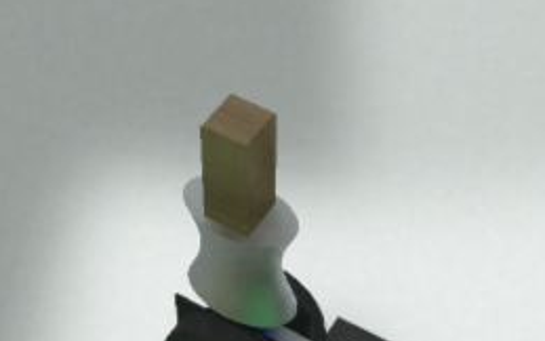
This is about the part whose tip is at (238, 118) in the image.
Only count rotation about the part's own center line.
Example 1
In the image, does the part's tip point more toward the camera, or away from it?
toward

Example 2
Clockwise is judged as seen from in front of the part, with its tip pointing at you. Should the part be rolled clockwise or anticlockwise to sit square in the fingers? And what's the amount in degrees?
0 degrees
